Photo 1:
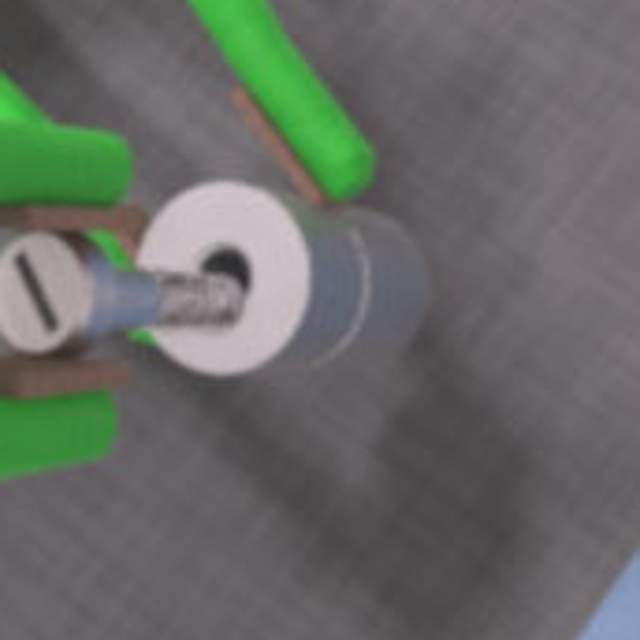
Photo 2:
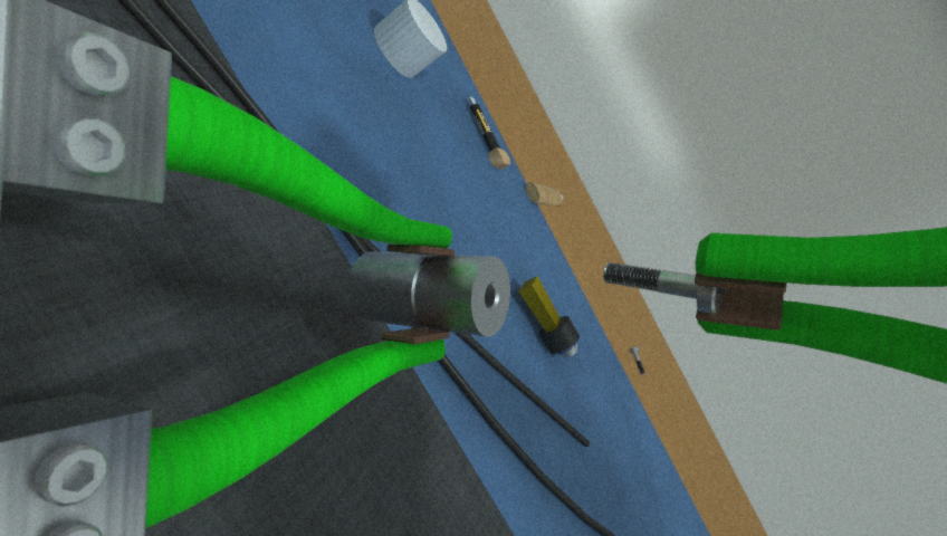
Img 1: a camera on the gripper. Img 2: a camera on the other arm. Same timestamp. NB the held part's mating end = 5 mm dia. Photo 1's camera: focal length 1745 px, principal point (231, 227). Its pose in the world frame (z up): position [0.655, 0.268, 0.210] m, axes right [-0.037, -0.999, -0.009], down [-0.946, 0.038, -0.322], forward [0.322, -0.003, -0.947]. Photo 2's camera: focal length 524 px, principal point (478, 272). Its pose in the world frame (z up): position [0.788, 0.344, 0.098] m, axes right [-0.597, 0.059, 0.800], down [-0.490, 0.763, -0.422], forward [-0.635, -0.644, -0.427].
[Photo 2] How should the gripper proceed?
Swing the held part's back end 6° up in the image and 6° farther from the camera, pivoting on its tip. Shift the held part 7 mm down in the image and 9 mm closer to the camera. Then slide it straight in.
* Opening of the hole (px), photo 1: (220, 277)
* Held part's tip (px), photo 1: (221, 305)
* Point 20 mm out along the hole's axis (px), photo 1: (125, 269)
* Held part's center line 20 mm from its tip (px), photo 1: (71, 294)
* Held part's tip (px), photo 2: (607, 272)
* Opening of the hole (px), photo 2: (492, 296)
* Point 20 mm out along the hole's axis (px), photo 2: (573, 303)
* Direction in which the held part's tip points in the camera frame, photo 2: [-0.79, -0.15, 0.59]
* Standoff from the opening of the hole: 24 mm
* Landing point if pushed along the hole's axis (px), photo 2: (511, 267)
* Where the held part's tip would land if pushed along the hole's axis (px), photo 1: (328, 310)
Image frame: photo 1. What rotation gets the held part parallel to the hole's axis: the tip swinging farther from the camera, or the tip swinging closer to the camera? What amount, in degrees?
Farther, 9°
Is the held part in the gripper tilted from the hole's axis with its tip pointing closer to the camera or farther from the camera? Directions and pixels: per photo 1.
Closer
